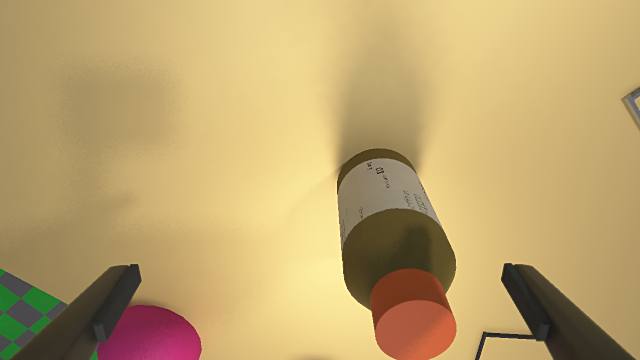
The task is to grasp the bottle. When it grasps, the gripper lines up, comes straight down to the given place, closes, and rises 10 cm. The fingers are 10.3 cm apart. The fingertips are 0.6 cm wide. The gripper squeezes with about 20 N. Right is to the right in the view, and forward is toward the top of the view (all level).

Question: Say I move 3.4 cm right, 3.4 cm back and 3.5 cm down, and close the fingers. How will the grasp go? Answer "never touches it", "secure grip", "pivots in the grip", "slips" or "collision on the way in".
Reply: secure grip

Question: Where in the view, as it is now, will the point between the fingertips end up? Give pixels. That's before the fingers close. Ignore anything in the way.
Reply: (407, 286)
